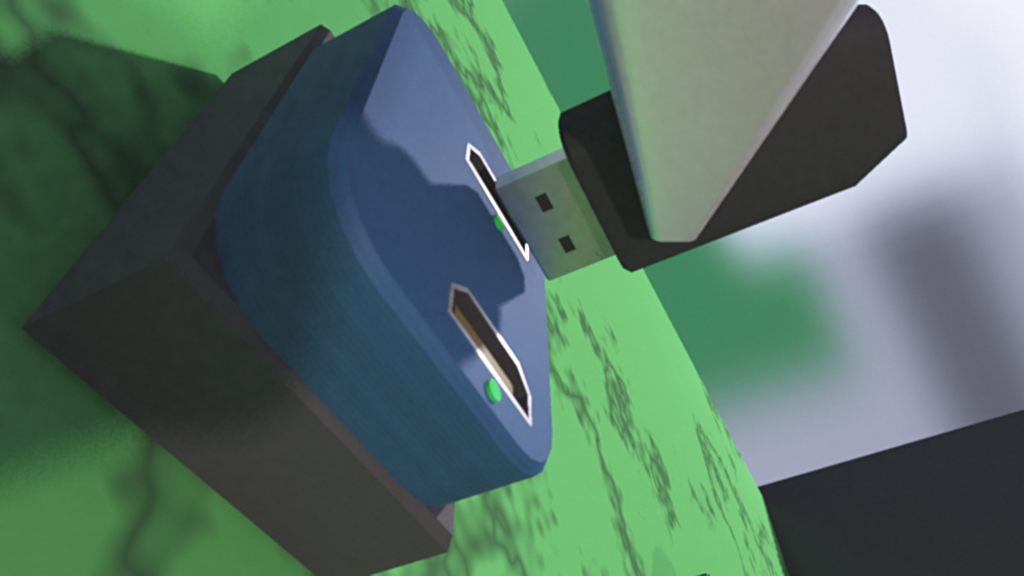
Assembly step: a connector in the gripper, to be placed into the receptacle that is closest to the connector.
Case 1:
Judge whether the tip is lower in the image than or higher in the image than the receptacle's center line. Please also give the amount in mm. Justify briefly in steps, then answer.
Tip at [521, 227], receptacle at [498, 199]
Gap along the axis ≈ 2.1 mm
Pushed straight in, it lands at [506, 234]
Its miss has a component of 34.9 px toward the bottom of the picture
Scale that way ≈ 8.4 px/mm
Offset = 34.9 / 8.4 = 4.2 mm
Final answer: lower, 4.2 mm
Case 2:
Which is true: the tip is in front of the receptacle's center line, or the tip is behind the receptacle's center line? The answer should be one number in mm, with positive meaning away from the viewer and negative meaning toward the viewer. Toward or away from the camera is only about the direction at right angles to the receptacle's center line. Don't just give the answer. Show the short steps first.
Tip at [521, 227], receptacle at [498, 199]
Gap along the axis ≈ 2.1 mm
Pushed straight in, it lands at [506, 234]
Its miss has a component of 6.8 px toward the viewer
Scale that way ≈ 2.11 px/mm
Offset = 6.8 / 2.11 = 3.2 mm
Final answer: -3.2
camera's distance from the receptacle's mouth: 9.0 cm
